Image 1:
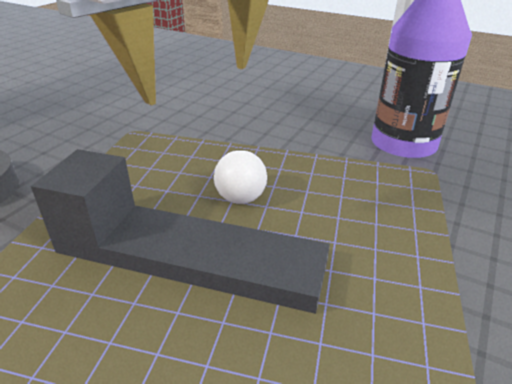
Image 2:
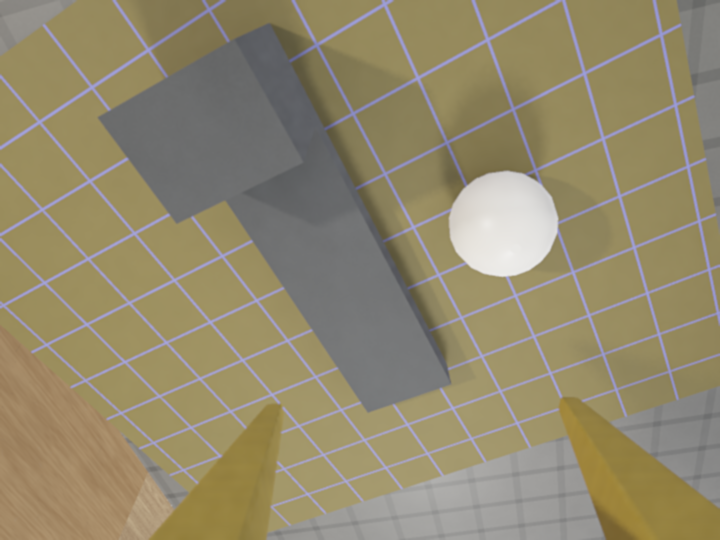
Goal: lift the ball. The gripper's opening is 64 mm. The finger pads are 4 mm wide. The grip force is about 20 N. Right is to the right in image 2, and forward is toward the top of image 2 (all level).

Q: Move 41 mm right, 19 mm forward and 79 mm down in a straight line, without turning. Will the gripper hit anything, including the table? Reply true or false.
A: false
